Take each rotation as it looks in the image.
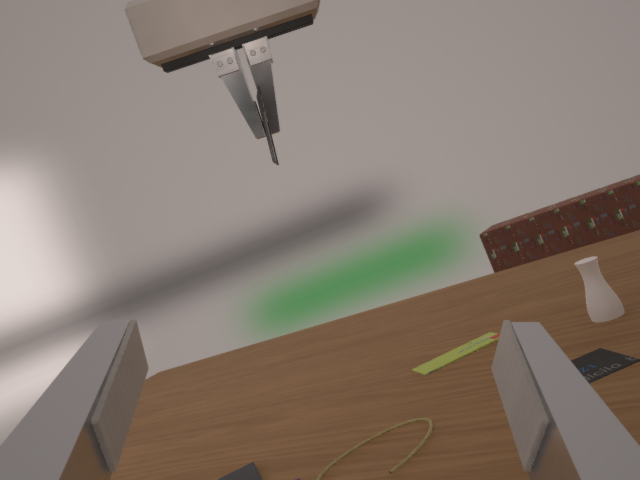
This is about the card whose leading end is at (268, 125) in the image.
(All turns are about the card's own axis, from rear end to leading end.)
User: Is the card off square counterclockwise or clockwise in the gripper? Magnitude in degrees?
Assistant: Clockwise, 5°
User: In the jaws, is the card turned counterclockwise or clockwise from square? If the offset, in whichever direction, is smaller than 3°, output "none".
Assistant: Clockwise
